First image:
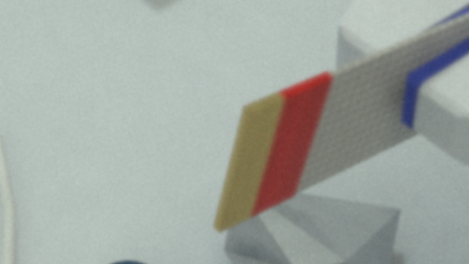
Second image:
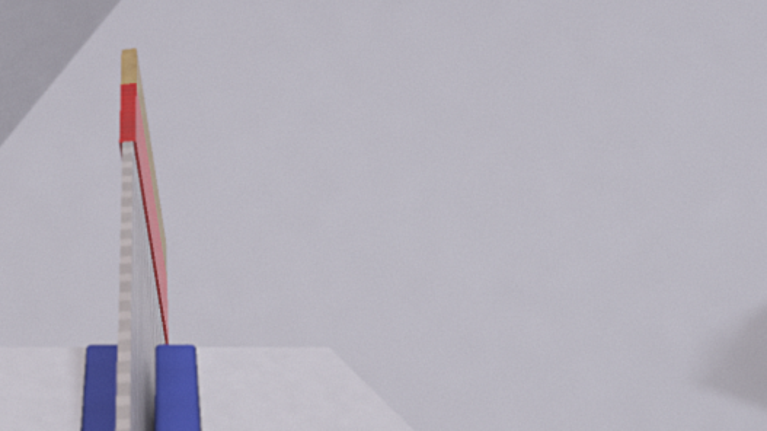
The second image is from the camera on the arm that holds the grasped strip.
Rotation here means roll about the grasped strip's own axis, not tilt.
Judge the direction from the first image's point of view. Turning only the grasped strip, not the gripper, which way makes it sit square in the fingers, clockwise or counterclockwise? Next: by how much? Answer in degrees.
counterclockwise, 7°
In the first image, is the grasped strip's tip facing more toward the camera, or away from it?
toward
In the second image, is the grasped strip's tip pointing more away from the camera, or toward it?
away
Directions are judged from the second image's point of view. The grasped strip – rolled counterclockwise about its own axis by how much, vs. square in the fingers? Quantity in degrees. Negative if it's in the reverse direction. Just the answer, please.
7
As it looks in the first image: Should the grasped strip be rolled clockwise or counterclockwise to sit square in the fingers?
counterclockwise
